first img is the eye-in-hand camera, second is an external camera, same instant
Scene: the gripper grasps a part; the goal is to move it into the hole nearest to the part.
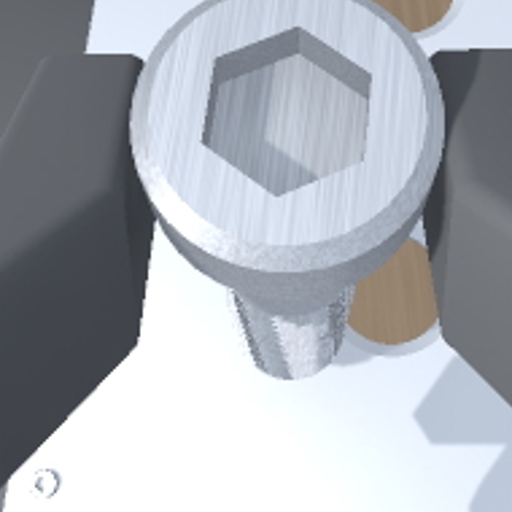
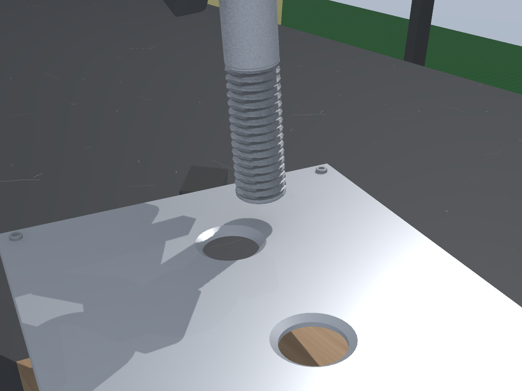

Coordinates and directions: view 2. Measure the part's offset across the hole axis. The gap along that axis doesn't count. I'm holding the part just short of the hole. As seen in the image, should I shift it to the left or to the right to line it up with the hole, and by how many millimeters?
To the left, 9.6 mm
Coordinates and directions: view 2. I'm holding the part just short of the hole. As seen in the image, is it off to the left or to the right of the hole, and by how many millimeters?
To the right, 9.6 mm
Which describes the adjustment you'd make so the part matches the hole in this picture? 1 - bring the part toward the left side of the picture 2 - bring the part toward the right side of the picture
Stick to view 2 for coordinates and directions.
1
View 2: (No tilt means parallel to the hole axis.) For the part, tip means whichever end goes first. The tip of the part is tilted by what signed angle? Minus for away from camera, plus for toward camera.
-2.4°
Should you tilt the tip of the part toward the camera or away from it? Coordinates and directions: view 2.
toward
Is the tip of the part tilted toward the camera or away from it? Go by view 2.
away
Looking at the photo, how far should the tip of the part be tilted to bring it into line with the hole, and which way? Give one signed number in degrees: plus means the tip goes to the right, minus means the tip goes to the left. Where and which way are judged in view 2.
-2.3°
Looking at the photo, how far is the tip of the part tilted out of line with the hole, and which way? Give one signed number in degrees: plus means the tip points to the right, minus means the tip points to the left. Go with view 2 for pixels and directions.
2.3°
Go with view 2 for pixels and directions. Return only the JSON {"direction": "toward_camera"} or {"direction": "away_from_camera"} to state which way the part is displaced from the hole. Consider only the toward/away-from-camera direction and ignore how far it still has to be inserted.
{"direction": "away_from_camera"}
